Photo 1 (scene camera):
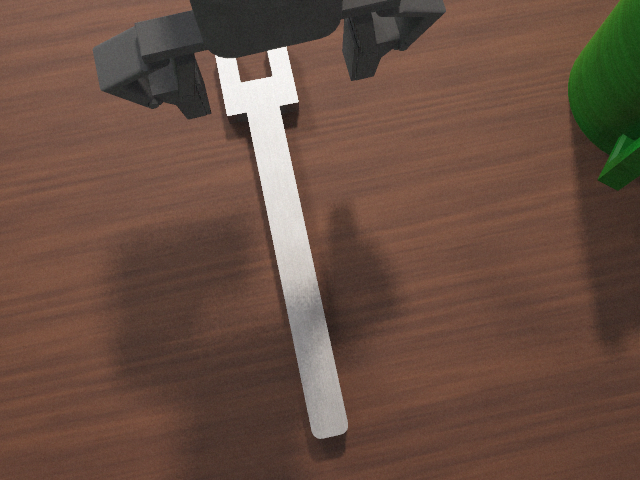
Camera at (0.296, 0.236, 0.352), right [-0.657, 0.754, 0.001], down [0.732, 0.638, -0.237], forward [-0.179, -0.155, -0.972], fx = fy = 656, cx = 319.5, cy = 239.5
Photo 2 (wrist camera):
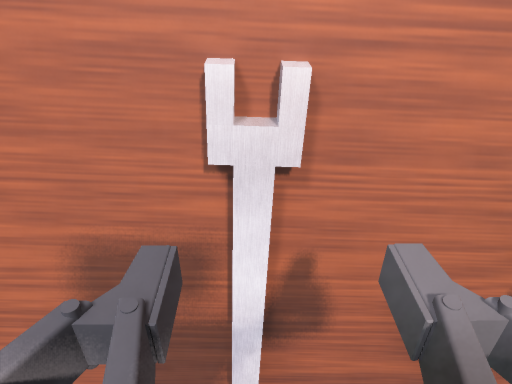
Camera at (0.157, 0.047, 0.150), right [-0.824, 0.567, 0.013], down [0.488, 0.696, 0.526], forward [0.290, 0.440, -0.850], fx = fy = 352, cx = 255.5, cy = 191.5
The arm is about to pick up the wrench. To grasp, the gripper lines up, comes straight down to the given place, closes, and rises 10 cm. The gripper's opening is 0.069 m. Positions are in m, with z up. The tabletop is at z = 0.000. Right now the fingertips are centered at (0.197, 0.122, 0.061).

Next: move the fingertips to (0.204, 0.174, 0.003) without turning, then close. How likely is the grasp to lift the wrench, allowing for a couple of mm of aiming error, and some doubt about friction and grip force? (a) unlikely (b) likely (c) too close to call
a

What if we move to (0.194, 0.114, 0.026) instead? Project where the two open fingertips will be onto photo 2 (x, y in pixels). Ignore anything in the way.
(185, 190) and (353, 189)

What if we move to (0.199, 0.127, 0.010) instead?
(201, 197) and (348, 196)

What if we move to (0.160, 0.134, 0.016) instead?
(281, 171) and (439, 171)

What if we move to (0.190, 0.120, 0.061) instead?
(190, 250) and (398, 249)

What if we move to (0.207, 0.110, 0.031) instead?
(154, 204) and (324, 203)

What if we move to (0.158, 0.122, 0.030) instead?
(271, 163) and (450, 163)

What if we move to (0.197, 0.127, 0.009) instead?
(205, 192) and (351, 191)
